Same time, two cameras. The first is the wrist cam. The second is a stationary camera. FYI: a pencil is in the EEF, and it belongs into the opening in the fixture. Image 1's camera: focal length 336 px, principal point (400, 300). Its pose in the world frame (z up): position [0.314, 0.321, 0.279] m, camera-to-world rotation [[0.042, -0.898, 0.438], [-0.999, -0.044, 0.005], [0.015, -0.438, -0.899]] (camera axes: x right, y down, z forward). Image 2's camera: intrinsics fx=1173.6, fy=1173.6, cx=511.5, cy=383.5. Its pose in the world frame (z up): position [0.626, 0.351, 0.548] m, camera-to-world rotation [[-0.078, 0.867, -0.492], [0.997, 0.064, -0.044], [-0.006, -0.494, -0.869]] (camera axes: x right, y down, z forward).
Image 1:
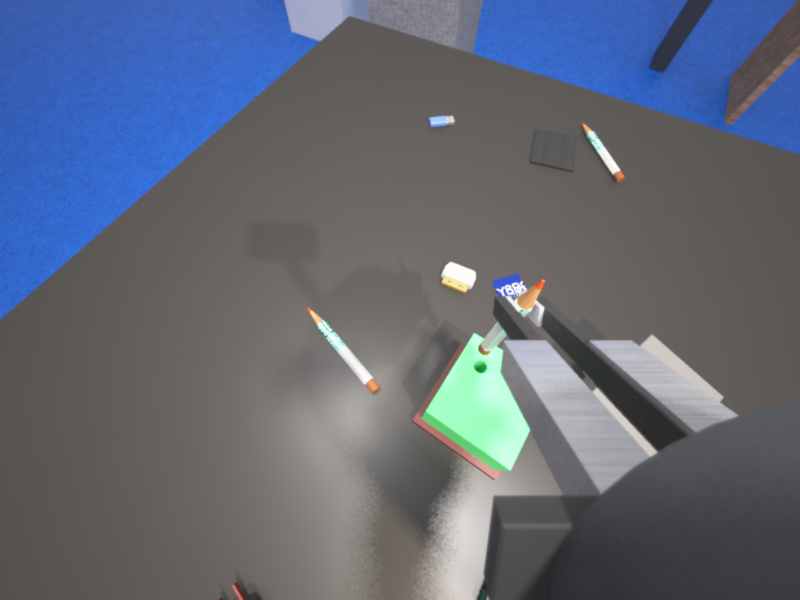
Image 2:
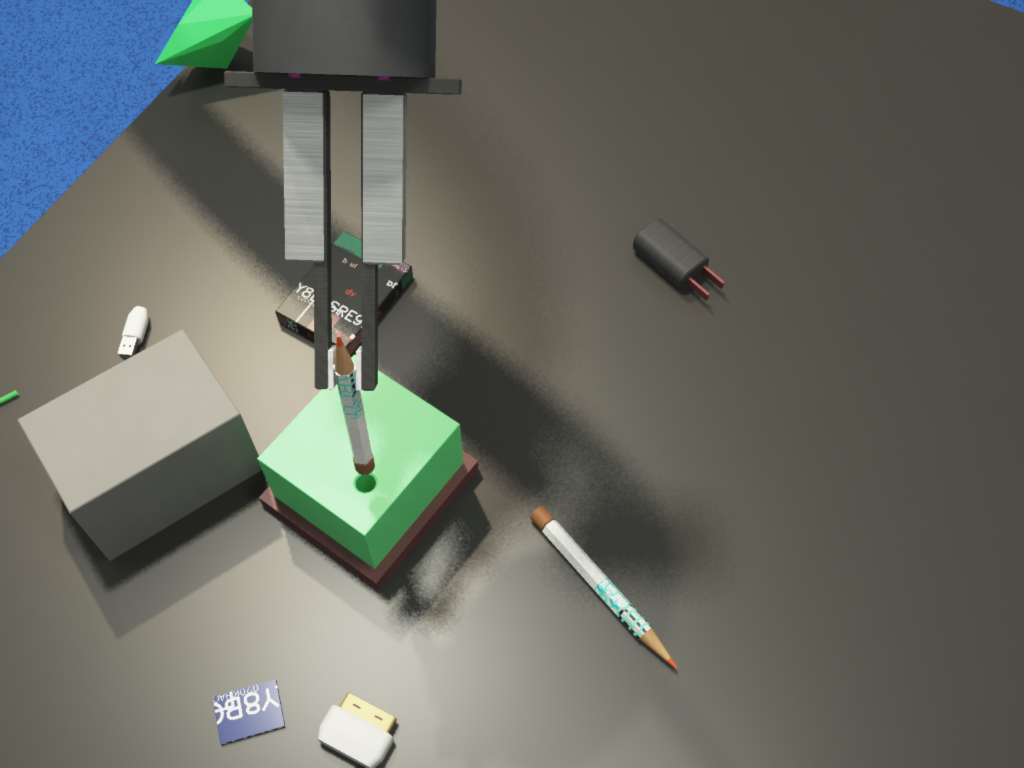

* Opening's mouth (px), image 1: (480, 366)
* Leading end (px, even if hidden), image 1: (484, 349)
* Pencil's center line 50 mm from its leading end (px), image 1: (503, 326)
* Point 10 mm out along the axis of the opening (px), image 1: (483, 363)
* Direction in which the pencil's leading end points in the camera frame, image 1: [0.00, 0.40, 0.92]
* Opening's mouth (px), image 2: (365, 482)
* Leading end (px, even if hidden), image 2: (365, 467)
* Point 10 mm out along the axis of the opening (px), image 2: (363, 474)
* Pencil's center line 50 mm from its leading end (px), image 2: (354, 413)
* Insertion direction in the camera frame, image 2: [0.01, 0.49, 0.87]
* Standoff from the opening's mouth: 28.6 mm
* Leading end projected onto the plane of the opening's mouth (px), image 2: (371, 492)
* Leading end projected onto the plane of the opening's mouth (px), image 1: (475, 360)
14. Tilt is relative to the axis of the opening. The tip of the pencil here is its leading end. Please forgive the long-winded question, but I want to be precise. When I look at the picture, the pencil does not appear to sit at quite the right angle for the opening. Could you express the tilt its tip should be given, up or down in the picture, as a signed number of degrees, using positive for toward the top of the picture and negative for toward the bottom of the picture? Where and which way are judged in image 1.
-2°
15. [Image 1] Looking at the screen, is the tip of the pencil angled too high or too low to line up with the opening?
Too high
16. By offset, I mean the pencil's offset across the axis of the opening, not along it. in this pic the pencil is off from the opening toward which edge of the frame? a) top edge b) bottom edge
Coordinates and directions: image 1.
a
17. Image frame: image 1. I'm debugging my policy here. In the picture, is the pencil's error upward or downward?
Upward
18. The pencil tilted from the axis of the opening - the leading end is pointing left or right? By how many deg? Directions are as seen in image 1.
Right, 1°
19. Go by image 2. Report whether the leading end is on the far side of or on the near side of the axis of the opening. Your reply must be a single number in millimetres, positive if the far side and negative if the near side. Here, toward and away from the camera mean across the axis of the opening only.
-5.9
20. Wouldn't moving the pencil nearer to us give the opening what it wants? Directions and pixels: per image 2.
No
